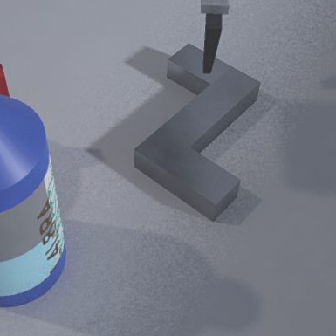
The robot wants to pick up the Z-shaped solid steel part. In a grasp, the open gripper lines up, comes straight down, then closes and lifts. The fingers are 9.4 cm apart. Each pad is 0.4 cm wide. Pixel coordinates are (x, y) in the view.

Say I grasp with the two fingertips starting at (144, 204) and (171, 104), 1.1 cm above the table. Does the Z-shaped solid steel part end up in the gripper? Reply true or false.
false
